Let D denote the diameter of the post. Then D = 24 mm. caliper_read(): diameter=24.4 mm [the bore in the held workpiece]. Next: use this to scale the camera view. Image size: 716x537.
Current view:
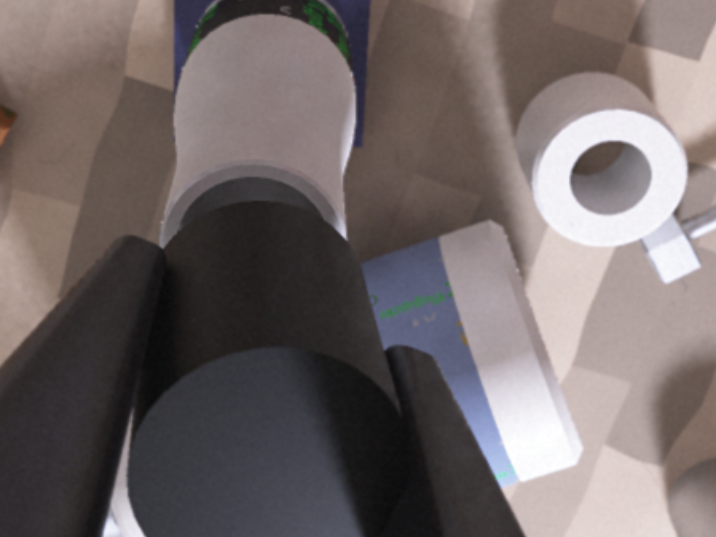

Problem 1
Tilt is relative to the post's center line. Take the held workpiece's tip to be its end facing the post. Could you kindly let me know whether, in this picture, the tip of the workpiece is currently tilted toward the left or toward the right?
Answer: The tip is tilted toward the left.
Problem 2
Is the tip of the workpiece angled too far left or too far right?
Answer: Too far left
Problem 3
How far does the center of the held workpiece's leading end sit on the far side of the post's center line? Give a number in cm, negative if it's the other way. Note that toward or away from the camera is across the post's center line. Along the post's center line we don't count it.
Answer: 0.39
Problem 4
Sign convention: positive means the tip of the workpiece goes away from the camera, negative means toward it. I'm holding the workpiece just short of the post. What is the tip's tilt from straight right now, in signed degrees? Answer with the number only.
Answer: 1.8
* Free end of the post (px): (253, 247)
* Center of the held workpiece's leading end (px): (255, 300)
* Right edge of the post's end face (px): (342, 253)
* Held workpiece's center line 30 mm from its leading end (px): (269, 465)
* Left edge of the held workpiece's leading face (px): (144, 297)
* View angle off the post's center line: 29.6°
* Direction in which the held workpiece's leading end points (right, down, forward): [-0.11, -0.25, 0.96]
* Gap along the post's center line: 0.61 cm
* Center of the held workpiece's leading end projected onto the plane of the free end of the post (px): (258, 274)
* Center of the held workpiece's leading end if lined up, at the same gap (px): (250, 272)
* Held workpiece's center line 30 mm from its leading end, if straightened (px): (242, 472)
